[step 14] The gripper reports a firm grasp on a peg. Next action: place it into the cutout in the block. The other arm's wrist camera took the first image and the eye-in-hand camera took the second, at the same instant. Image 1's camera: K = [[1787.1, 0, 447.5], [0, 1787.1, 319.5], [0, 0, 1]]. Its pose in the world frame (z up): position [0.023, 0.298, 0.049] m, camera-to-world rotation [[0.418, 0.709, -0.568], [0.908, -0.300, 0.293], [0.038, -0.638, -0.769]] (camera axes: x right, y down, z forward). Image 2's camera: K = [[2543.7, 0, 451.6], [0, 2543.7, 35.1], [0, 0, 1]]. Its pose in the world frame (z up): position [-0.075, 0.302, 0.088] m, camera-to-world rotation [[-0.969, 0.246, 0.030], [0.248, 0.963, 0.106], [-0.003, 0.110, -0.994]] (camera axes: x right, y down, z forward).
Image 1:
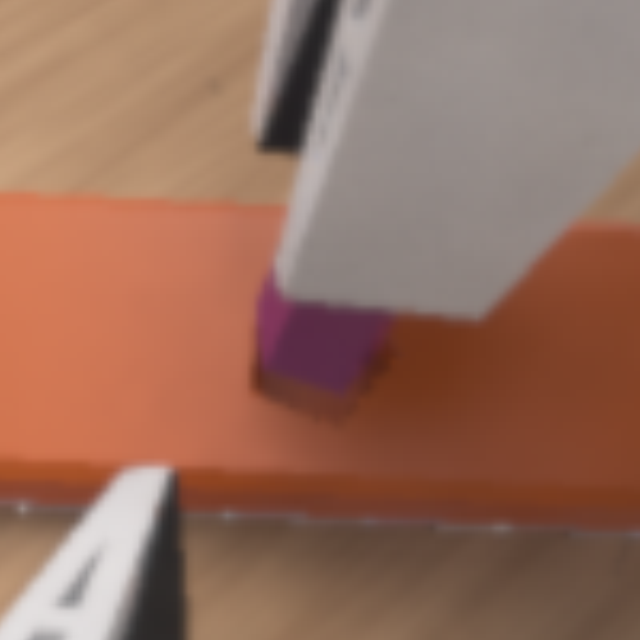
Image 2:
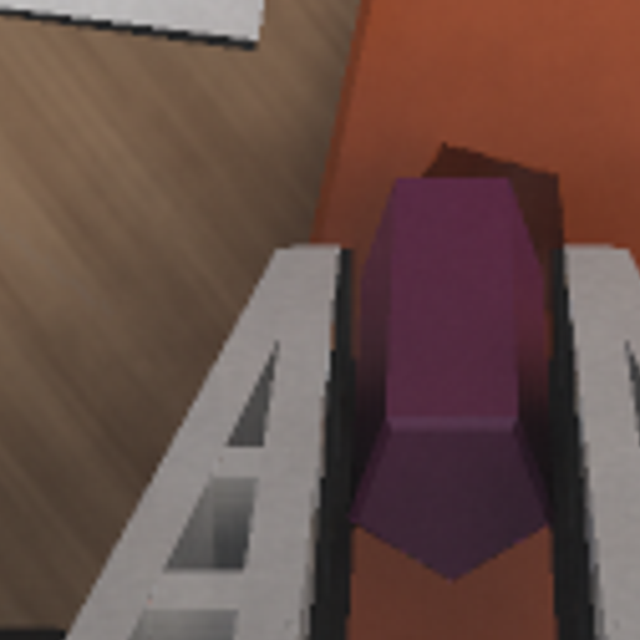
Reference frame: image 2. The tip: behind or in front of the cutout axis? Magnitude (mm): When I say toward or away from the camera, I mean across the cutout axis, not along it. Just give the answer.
0 mm

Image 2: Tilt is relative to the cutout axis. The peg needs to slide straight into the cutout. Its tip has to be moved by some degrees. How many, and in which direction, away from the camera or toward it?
14 degrees, toward the camera.

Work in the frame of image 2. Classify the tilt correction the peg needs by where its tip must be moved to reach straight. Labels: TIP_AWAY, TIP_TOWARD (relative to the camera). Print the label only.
TIP_TOWARD

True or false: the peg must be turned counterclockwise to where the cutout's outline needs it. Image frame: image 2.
False

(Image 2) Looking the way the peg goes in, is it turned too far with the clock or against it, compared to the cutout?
Against it

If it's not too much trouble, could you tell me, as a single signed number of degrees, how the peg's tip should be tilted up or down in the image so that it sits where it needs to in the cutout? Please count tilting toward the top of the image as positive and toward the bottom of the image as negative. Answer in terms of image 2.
-29°

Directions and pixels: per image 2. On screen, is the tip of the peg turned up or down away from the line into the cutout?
up
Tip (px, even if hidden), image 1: [311, 345]
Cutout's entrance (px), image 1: [318, 350]
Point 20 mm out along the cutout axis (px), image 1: [306, 276]
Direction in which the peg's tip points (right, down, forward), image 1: [-0.35, 0.64, 0.68]
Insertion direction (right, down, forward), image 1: [-0.02, 0.30, 0.95]
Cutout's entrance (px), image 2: [480, 244]
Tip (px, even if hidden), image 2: [452, 241]
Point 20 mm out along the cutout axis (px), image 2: [353, 279]
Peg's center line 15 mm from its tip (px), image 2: [452, 370]
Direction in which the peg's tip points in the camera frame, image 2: [0.00, -0.42, 0.91]
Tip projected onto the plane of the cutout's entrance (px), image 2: [472, 236]
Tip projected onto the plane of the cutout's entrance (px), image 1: [313, 357]

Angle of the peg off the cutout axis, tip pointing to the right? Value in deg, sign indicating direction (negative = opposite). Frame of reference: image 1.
-24

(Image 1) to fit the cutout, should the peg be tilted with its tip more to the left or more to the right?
right
